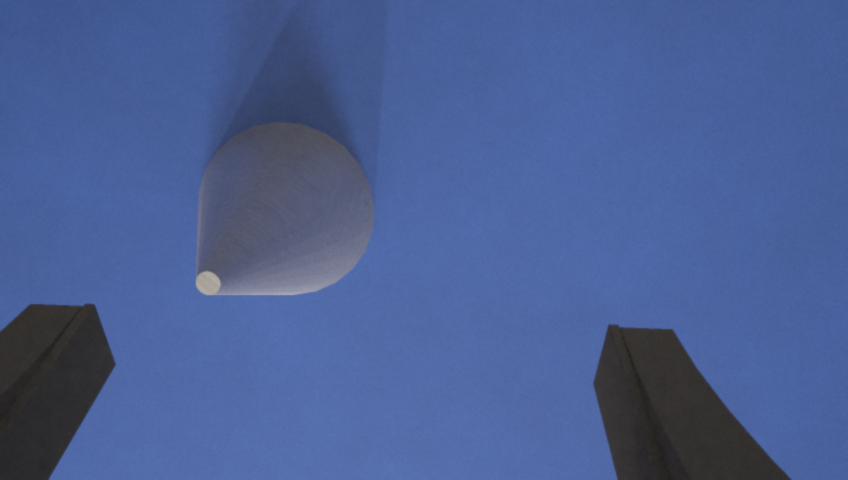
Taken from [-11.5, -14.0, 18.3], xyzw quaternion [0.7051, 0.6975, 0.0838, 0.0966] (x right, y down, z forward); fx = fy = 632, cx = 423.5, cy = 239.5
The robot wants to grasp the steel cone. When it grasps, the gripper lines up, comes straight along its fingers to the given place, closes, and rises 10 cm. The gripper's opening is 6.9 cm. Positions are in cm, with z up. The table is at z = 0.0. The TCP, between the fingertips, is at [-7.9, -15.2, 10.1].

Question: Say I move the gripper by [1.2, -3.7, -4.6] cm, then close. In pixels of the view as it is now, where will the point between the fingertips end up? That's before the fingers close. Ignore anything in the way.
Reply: [212, 309]

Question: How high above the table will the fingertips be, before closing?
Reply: 5.5 cm

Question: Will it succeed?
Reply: No.
